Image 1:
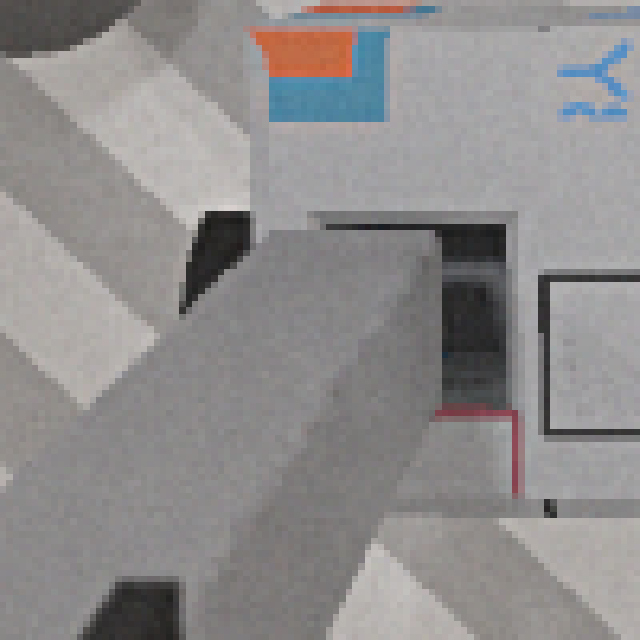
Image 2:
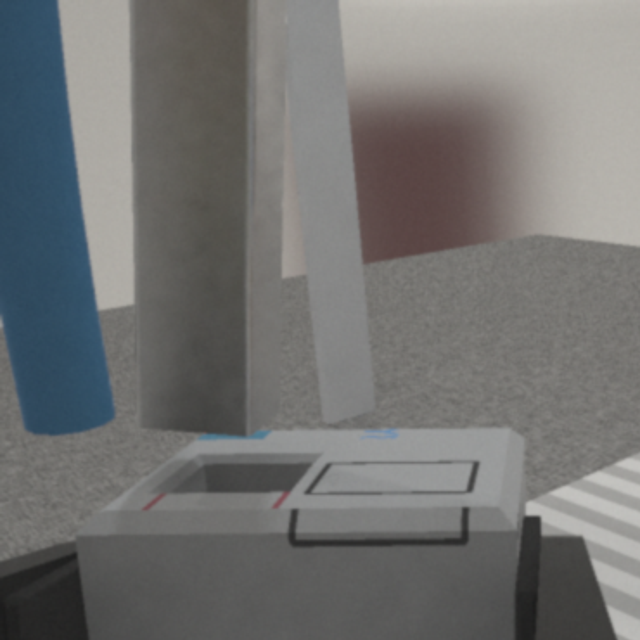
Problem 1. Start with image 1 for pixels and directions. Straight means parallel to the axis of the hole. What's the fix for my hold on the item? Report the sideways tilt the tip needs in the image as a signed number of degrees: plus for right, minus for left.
5°
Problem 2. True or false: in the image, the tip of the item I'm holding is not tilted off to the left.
False
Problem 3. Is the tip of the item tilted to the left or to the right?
The tip is tilted to the left.
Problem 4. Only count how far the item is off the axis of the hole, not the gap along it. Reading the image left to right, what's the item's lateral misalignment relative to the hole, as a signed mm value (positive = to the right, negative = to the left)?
-2.6 mm
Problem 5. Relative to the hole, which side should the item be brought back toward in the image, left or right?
Right
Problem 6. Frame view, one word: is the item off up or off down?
up
